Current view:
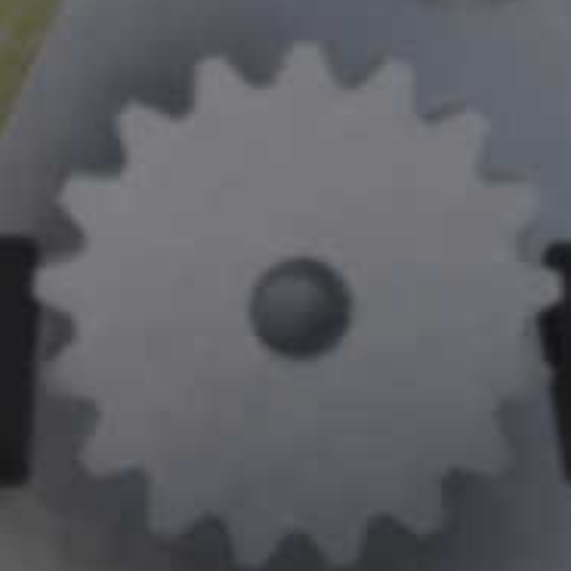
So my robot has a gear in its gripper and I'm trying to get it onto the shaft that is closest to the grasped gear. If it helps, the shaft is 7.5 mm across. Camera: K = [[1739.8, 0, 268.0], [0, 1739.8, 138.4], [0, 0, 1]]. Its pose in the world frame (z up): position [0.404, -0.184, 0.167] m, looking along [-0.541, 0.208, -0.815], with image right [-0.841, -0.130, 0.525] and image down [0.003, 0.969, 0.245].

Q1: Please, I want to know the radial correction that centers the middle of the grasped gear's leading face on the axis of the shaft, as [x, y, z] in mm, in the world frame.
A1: [-0.1, 2.5, 0.6]

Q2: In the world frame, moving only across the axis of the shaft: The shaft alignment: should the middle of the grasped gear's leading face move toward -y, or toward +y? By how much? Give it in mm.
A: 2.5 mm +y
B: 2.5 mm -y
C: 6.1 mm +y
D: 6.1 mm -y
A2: A

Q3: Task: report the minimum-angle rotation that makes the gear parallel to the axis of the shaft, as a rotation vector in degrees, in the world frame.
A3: [0, 0, 0]

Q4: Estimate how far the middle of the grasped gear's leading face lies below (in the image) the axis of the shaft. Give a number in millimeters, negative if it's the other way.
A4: -2.6

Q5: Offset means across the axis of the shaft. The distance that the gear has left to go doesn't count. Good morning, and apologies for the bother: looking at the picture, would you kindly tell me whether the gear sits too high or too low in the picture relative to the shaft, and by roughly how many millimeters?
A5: Too high, by 2.6 mm

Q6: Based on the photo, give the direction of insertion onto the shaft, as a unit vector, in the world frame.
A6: [-0.47, 0.18, -0.86]
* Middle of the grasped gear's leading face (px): [289, 293]
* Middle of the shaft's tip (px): [290, 324]
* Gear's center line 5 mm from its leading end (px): [295, 301]
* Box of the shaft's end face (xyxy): [244, 278, 336, 371]
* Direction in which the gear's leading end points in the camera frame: [-0.08, -0.04, 1.00]

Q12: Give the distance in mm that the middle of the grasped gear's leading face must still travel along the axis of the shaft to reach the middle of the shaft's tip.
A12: Unclear when looking along the axis: probably 0 to 11 mm. A side view would settle it.
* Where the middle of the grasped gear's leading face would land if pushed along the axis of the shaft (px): [289, 293]
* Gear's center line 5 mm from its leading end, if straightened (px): [295, 301]
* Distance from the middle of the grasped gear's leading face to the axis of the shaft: 2.6 mm
